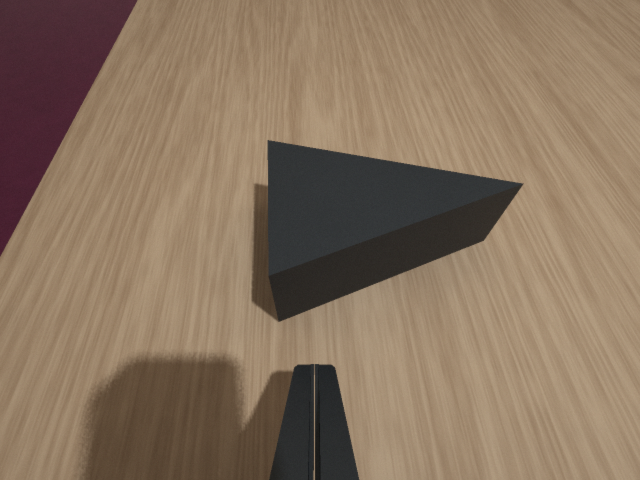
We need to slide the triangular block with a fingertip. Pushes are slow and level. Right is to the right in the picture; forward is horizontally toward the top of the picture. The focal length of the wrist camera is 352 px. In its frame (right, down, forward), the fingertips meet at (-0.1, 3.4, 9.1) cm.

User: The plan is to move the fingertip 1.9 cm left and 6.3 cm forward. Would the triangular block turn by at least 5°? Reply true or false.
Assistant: true

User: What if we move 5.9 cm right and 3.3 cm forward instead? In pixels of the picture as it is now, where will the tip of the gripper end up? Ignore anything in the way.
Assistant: (503, 260)

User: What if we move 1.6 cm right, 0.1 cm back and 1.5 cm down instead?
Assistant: (370, 387)
